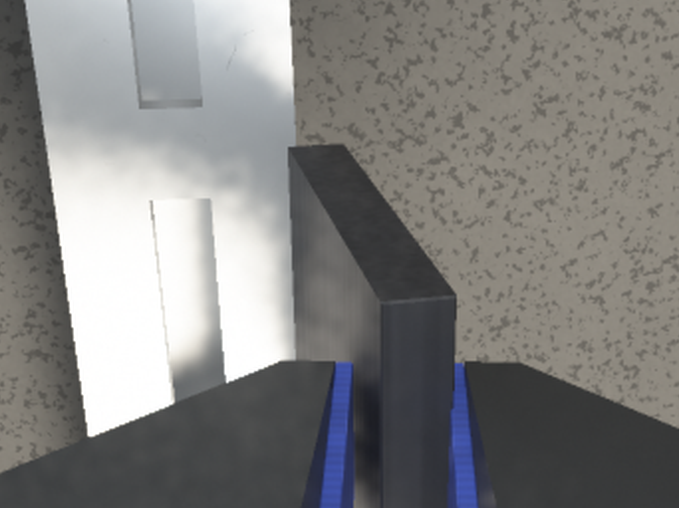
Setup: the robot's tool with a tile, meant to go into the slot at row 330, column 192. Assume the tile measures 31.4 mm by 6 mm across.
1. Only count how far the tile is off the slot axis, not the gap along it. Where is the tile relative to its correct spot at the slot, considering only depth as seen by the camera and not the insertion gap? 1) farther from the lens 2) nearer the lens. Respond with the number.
2

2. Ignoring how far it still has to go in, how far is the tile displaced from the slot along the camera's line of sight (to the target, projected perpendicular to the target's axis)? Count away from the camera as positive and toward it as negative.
-8.1 mm

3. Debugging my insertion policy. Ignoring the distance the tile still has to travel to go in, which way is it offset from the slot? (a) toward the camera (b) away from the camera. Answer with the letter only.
a

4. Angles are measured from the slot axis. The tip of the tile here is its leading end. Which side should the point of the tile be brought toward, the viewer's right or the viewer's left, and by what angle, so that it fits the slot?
The viewer's right, 8°

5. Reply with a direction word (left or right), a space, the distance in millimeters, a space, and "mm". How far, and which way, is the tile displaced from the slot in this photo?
right 14.5 mm
